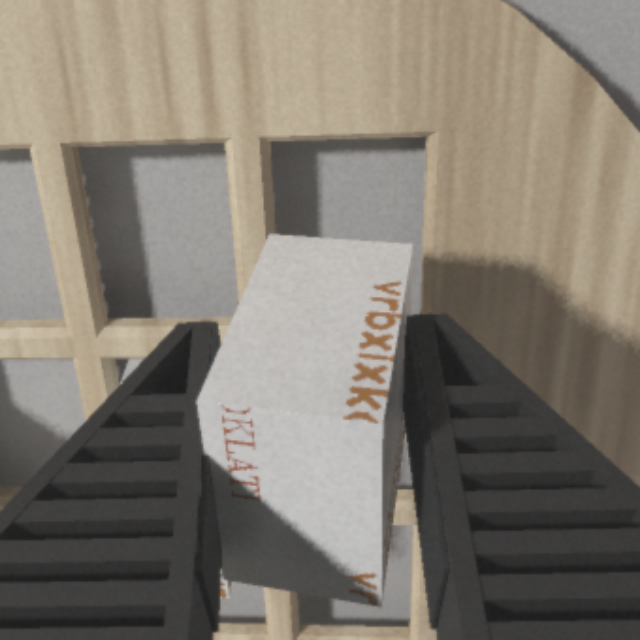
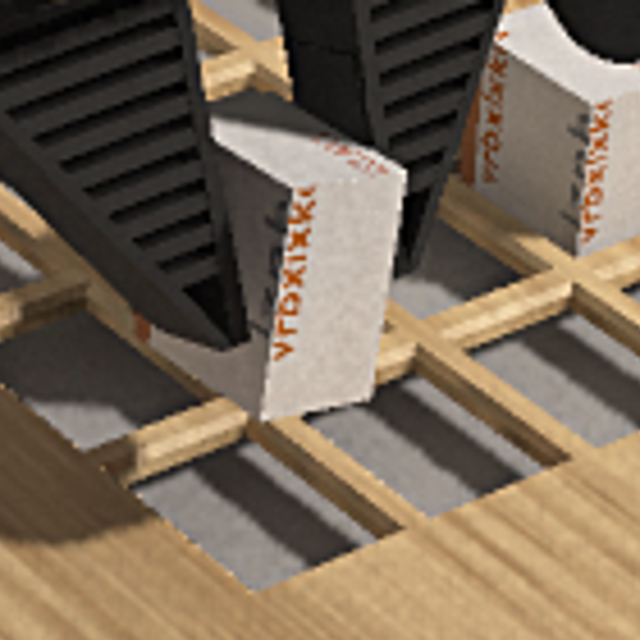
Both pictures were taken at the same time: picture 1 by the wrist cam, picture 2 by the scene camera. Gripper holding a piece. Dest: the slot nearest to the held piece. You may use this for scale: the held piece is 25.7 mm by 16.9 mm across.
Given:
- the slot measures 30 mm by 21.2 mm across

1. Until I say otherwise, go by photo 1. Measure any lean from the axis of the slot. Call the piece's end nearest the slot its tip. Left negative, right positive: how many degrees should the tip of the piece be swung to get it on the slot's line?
-10°
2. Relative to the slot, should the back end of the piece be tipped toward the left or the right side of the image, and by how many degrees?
Toward the right side, 10 degrees
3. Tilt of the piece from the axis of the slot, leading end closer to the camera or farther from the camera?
Closer
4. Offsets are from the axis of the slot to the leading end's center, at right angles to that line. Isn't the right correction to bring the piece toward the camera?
Yes
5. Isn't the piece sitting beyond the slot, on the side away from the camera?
Yes
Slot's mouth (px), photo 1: [349, 241]
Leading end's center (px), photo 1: [341, 325]
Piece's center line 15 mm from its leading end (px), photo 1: [320, 410]
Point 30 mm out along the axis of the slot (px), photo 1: [355, 375]
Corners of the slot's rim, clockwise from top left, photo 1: [268, 144], [428, 140], [422, 328], [279, 329]
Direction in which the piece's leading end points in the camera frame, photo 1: [0.24, -0.52, 0.82]
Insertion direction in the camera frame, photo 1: [0.07, -0.47, 0.88]
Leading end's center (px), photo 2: [251, 366]
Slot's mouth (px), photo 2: [251, 497]
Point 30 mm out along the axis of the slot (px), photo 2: [257, 285]
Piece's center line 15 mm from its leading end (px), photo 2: [267, 250]
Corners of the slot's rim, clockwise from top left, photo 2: [111, 466], [247, 413], [392, 527], [255, 585]
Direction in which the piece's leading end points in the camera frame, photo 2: [-0.14, 0.81, 0.58]
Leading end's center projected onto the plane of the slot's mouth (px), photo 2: [247, 483]
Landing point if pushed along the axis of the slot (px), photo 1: [340, 257]
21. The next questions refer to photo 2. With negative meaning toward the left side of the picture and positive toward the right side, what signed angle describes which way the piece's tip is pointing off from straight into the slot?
-6°
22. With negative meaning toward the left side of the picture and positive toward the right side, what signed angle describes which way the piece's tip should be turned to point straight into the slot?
+6°
